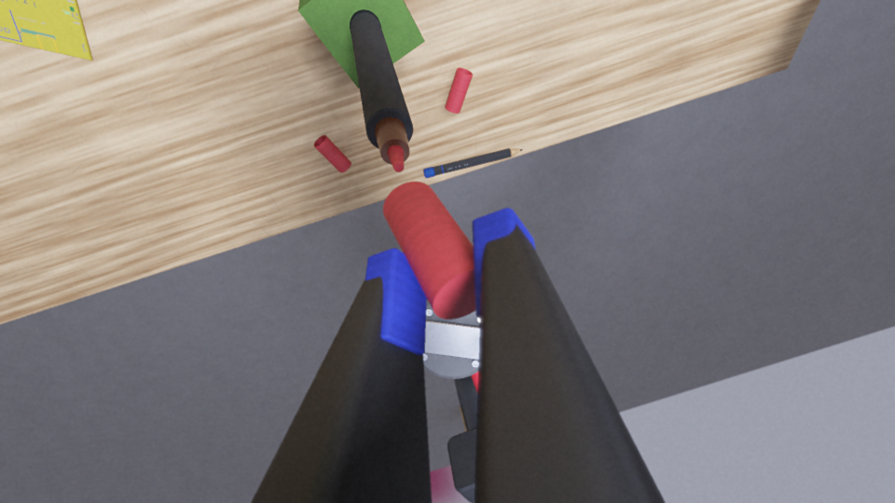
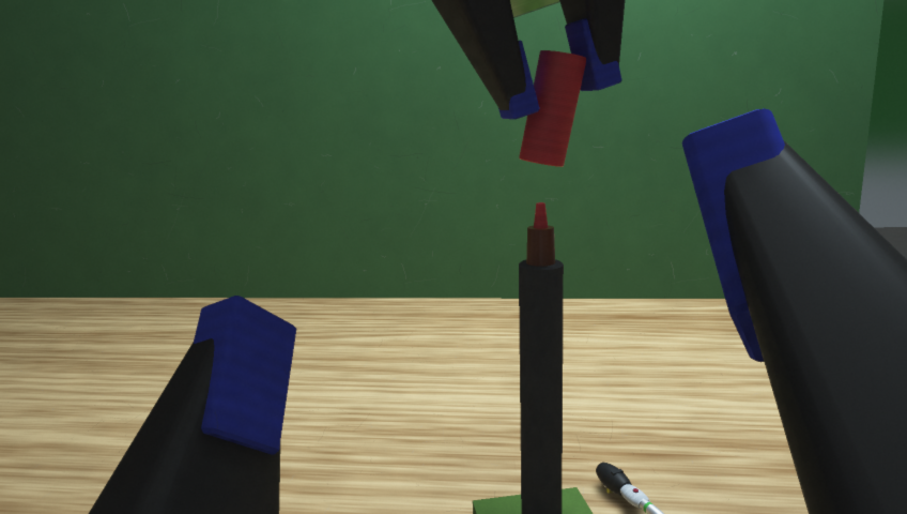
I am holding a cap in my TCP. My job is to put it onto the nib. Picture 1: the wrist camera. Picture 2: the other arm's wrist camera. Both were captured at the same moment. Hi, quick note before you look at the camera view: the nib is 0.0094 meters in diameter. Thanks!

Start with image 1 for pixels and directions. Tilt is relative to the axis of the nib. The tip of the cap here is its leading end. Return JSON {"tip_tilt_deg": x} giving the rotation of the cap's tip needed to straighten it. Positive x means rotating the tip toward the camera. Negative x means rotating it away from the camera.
{"tip_tilt_deg": 2}
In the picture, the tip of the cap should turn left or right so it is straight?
right
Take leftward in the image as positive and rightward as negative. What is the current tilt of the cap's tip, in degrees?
12°
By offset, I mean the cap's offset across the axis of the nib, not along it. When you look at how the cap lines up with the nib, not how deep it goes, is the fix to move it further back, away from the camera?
No
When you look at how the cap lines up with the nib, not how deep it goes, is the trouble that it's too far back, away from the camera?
Yes
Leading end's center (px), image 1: [409, 204]
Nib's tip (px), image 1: [399, 168]
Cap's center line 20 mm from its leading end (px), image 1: [440, 255]
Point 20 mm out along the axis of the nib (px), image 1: [410, 216]
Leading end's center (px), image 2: [541, 162]
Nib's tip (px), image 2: [540, 203]
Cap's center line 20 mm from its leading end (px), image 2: [554, 96]
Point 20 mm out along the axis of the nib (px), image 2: [540, 139]
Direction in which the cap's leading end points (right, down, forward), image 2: [-0.17, 0.96, 0.24]
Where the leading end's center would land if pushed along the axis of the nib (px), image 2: [541, 204]
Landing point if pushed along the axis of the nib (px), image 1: [402, 174]
